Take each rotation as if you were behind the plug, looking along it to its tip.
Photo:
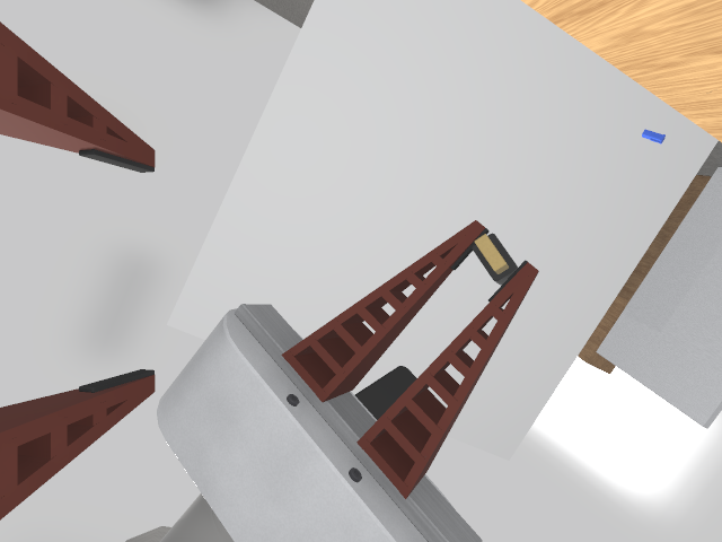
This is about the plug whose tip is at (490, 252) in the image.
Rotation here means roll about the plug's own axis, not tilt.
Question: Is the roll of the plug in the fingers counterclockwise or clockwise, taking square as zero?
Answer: counterclockwise
